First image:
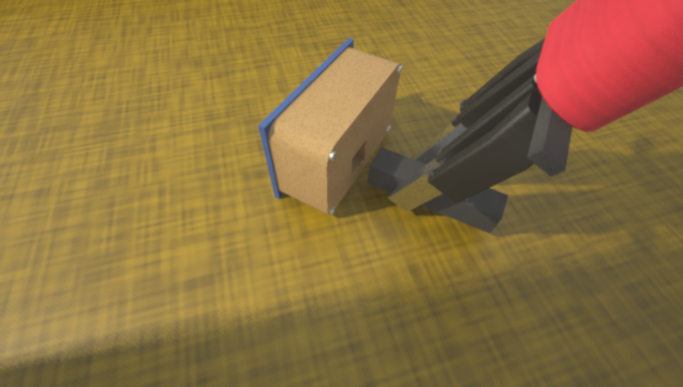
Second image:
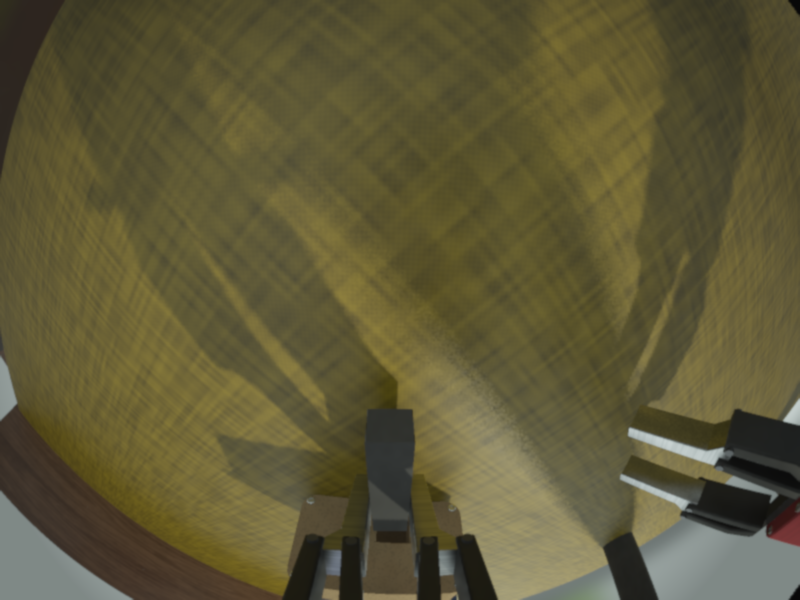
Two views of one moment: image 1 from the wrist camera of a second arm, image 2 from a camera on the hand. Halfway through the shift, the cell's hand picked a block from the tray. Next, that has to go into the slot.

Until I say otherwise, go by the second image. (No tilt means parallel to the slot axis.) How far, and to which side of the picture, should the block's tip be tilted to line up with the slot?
2.3° to the left
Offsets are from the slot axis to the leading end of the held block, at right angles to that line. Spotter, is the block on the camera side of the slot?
No
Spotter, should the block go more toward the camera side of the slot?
Yes
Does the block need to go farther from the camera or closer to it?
Closer to the camera, by 2.5 mm.
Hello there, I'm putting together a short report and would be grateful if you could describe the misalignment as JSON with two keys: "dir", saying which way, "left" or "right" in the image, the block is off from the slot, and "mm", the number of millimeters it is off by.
{"dir": "left", "mm": 2.6}
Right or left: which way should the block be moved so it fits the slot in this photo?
right
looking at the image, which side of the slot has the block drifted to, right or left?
left
